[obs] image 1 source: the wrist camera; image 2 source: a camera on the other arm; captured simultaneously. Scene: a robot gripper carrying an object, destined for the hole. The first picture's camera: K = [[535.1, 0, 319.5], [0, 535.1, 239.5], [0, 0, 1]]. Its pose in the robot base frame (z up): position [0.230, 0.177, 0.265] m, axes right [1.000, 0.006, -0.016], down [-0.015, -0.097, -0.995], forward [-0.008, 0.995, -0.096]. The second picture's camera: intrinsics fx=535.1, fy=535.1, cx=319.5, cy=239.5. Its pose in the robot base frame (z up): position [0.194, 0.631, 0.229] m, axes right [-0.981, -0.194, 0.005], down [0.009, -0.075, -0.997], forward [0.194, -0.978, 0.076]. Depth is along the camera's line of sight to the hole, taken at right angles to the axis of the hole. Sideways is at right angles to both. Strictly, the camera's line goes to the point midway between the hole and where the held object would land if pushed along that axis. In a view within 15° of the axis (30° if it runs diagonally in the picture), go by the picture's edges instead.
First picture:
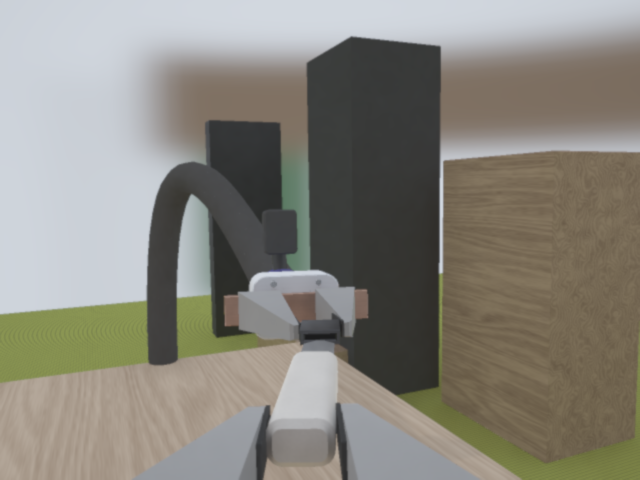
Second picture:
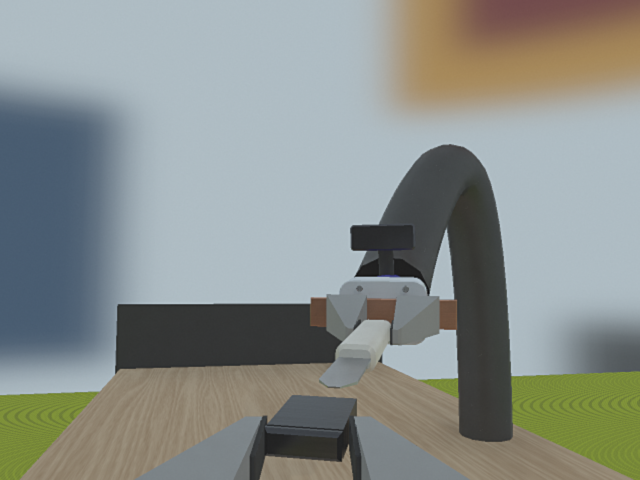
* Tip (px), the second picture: [333, 387]
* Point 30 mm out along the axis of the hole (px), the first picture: [319, 350]

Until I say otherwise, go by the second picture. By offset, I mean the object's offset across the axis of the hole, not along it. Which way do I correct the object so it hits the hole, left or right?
right

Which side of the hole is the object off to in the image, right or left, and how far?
Left, 1.0 mm
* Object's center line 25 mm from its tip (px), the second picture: [345, 371]
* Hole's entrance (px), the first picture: [320, 337]
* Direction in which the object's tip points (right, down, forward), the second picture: [-0.23, 0.00, -0.97]

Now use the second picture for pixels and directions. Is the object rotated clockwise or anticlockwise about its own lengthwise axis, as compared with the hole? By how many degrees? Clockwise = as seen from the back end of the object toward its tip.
0 degrees
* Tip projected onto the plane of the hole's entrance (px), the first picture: [320, 333]
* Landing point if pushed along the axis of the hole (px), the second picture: [324, 402]

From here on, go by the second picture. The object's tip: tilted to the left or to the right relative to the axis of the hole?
Left

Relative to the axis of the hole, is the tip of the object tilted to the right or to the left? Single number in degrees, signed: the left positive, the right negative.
2
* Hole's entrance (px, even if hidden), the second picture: [324, 408]

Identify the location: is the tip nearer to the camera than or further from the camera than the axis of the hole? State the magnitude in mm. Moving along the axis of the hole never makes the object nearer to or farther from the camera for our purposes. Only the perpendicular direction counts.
1.6 mm nearer
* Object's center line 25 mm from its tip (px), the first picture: [317, 353]
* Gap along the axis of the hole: 18.4 mm
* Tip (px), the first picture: [319, 341]
